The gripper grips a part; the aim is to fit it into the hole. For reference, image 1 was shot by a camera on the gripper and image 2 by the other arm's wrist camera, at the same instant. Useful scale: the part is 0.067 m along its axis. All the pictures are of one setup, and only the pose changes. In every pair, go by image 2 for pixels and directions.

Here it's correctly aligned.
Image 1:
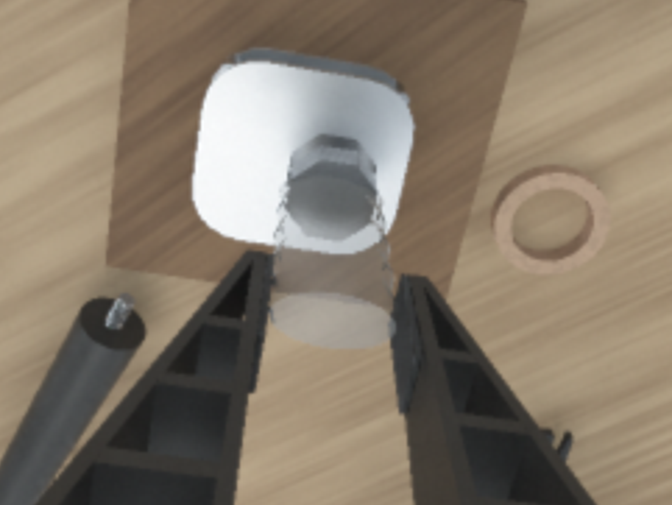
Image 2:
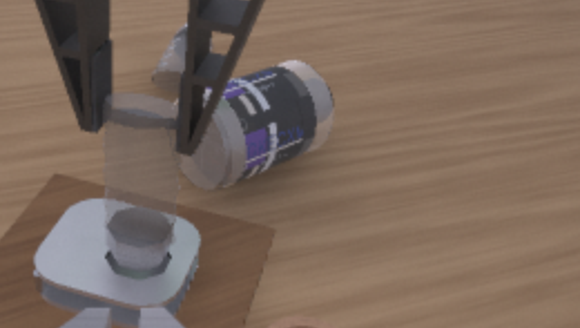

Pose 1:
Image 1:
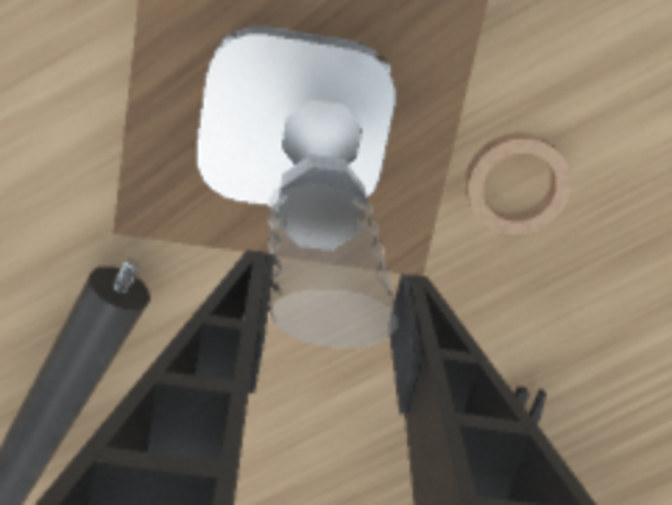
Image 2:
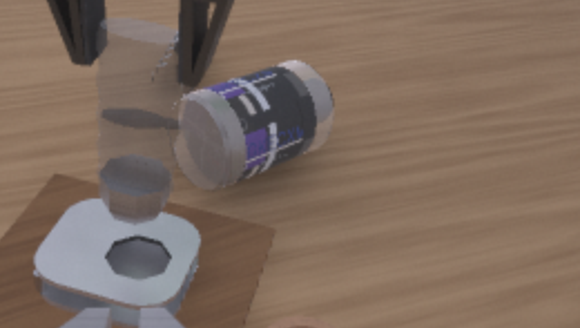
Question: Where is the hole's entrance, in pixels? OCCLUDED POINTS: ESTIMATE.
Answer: (138, 256)
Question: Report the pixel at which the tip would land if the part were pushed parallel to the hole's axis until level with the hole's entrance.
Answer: (132, 264)
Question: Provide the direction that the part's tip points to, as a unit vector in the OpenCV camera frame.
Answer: [-0.08, 0.72, 0.69]

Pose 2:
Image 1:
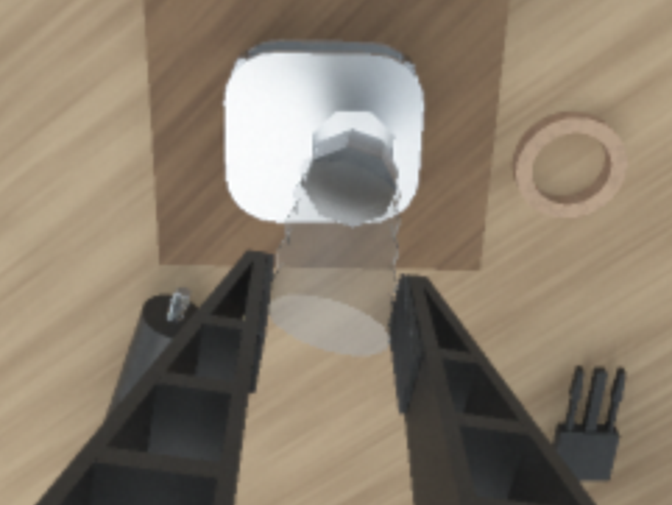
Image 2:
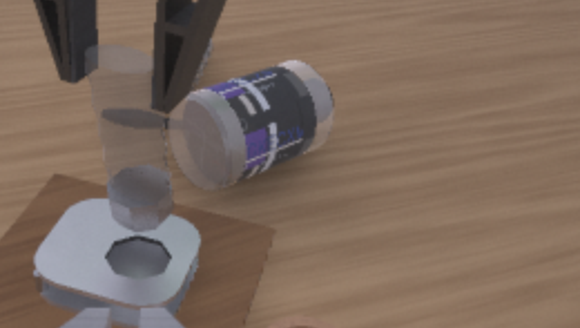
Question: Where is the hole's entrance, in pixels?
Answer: (138, 256)
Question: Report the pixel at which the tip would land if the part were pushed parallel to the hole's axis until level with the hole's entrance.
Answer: (141, 249)
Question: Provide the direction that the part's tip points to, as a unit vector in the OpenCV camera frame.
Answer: [0.08, 0.67, 0.74]

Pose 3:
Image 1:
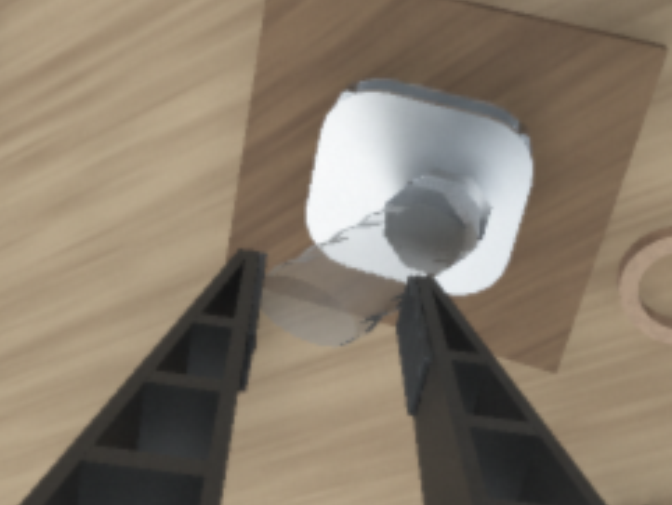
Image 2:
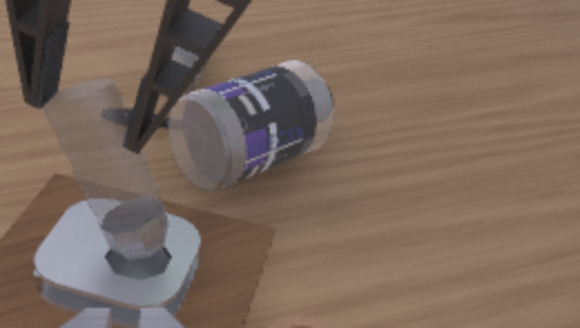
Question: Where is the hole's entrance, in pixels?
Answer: (138, 256)
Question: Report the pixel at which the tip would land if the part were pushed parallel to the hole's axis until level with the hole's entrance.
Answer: (142, 253)
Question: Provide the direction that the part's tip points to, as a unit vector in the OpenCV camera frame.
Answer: [0.32, 0.77, 0.56]

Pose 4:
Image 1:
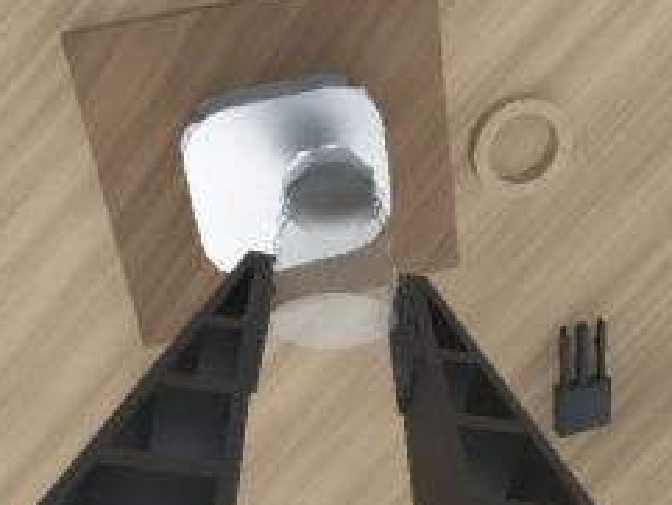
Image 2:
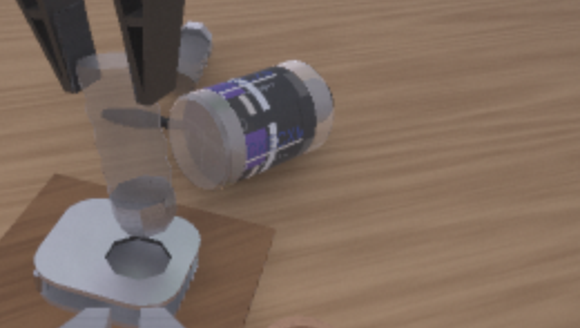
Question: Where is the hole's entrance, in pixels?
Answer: (138, 256)
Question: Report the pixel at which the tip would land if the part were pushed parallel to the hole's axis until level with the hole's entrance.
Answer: (146, 245)
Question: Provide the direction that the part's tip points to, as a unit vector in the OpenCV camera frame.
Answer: [0.16, 0.77, 0.61]

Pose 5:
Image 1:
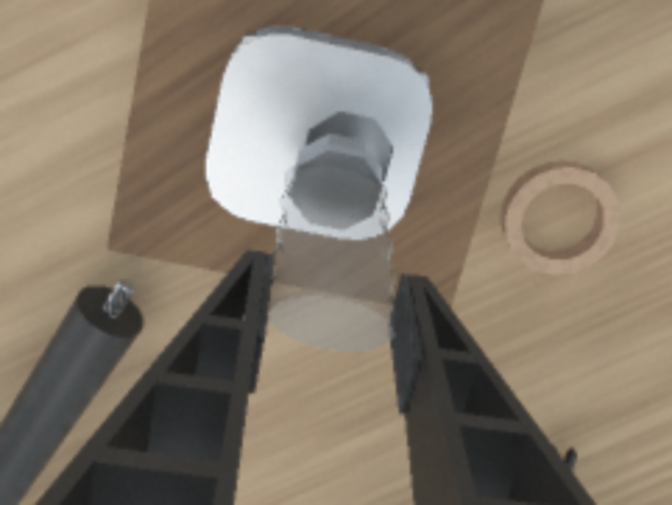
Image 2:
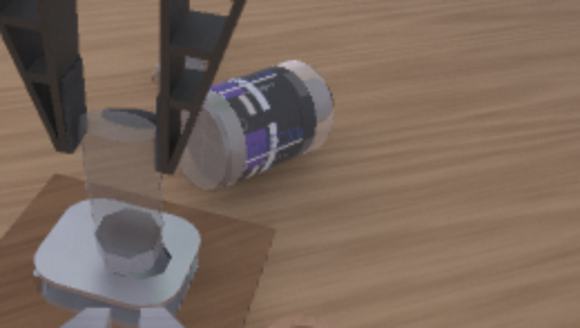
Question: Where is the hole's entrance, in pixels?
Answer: (138, 256)
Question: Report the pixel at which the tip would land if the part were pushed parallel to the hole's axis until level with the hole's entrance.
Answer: (130, 259)
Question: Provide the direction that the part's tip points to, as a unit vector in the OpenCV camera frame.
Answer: [0.01, 0.60, 0.80]
